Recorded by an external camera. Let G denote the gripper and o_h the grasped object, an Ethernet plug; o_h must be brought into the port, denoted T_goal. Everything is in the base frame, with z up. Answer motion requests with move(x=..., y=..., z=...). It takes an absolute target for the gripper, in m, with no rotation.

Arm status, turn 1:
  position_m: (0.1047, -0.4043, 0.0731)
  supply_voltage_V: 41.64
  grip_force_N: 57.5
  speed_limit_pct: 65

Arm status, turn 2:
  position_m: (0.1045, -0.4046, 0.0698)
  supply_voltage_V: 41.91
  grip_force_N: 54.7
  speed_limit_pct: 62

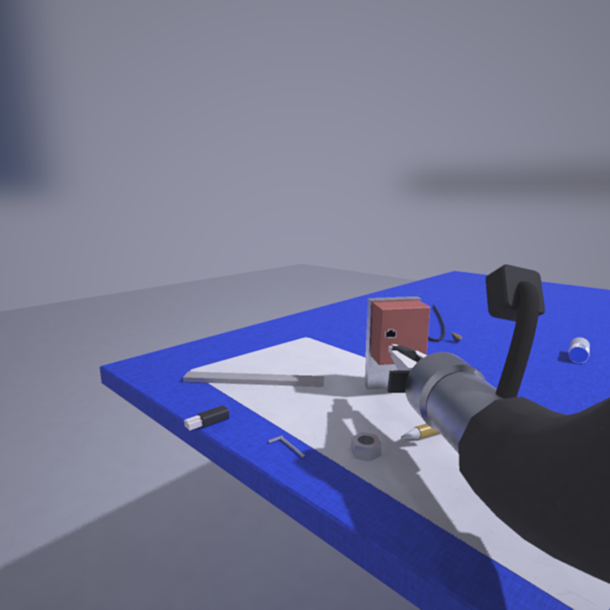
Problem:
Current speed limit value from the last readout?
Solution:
62%

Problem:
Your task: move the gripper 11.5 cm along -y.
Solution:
move(x=0.1045, y=-0.5196, z=0.0698)

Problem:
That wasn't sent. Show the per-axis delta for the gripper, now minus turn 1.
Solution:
(-0.0002, -0.0003, -0.0033)
